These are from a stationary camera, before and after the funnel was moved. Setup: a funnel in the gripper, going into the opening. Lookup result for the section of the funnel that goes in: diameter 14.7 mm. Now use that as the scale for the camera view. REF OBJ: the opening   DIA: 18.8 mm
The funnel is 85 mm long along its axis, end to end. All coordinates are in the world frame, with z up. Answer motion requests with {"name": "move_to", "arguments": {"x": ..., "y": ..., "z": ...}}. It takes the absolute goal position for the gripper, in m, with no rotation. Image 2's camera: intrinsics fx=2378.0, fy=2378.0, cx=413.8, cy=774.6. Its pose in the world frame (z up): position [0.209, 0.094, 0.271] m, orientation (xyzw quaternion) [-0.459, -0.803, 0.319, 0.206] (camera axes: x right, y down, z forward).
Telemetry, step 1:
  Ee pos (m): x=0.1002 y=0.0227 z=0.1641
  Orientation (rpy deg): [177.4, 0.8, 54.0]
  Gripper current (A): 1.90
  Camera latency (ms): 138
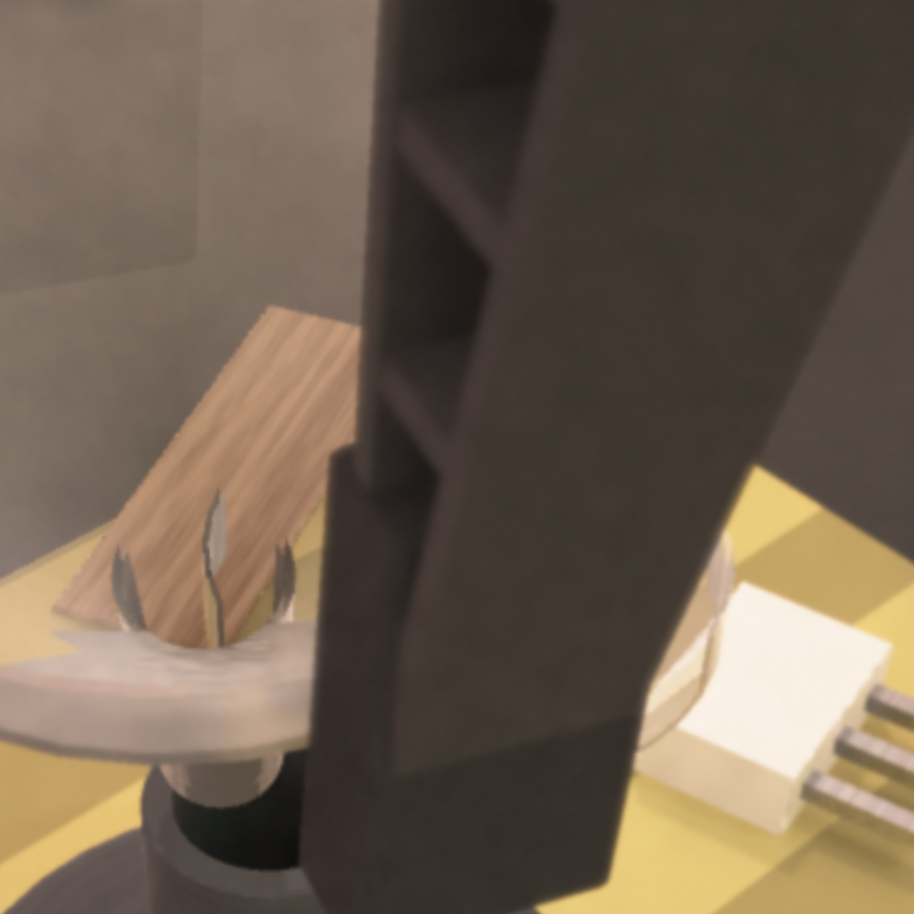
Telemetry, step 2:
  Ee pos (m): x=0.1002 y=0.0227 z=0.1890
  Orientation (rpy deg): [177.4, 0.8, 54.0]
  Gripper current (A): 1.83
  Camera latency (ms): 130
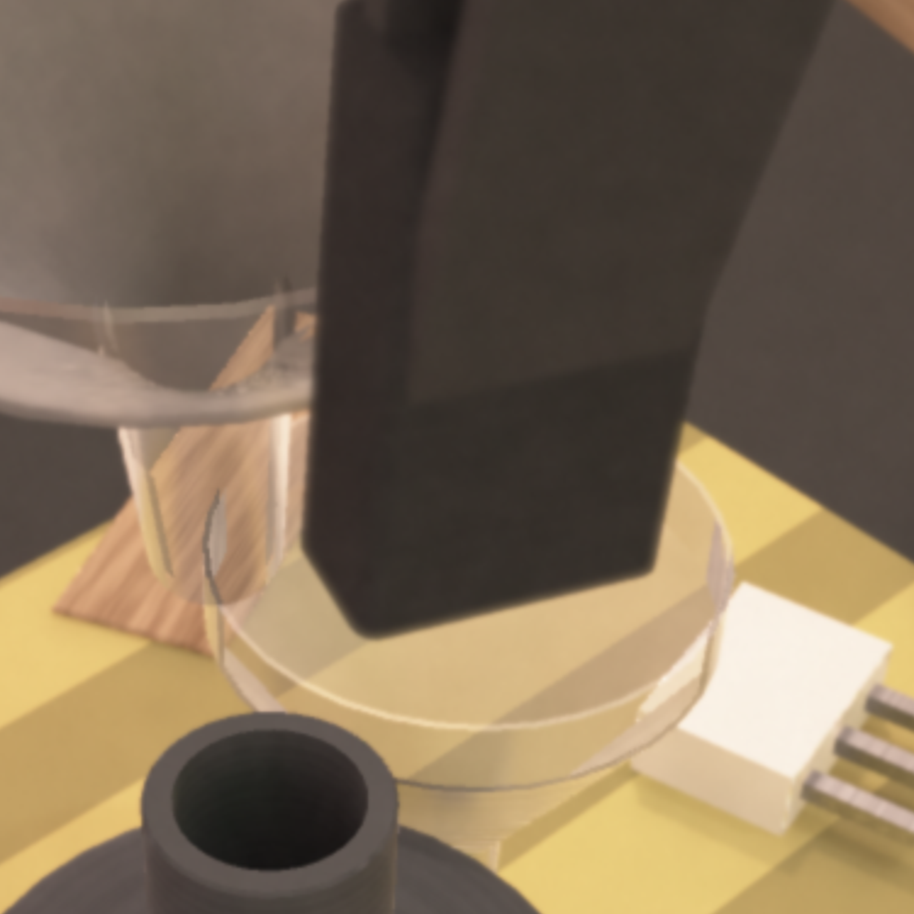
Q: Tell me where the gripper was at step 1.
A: x=0.1002 y=0.0227 z=0.1641
